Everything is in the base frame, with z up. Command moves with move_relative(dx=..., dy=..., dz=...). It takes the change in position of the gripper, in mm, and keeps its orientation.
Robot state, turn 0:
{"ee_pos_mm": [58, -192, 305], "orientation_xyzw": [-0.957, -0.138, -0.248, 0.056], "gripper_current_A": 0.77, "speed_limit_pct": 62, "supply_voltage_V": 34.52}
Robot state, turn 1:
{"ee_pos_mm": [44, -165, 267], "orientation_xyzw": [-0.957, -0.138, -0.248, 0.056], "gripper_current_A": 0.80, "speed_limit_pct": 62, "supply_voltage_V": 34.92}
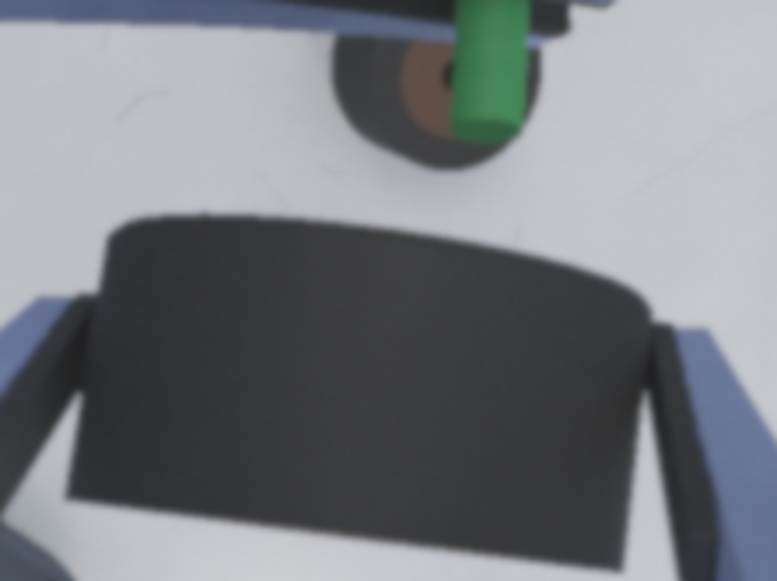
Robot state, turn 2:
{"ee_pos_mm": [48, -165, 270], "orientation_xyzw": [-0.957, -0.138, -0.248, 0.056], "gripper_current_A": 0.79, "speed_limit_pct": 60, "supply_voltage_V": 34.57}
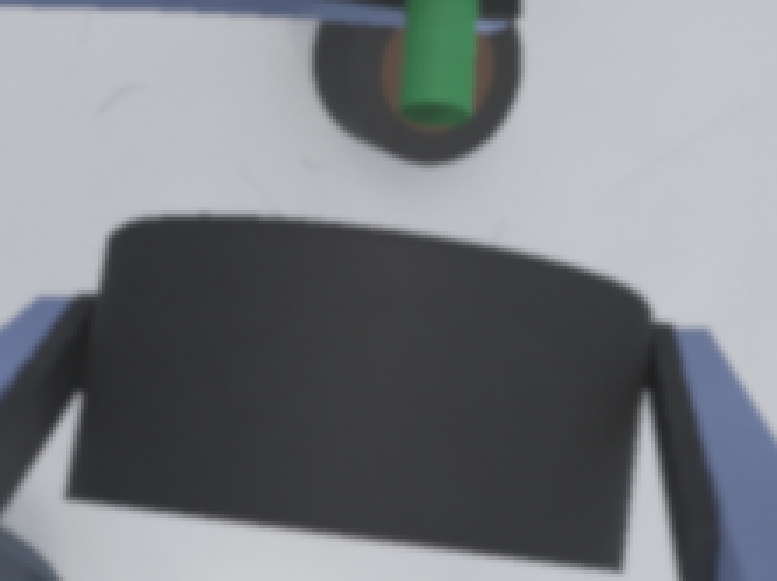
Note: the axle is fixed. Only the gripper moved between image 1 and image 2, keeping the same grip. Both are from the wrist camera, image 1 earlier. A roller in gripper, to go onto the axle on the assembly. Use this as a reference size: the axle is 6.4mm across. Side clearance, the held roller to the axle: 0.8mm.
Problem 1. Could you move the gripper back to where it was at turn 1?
move_relative(dx=-4, dy=0, dz=-3)

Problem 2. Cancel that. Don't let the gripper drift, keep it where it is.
move_relative(dx=0, dy=0, dz=0)

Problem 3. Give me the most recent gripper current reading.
0.79 A
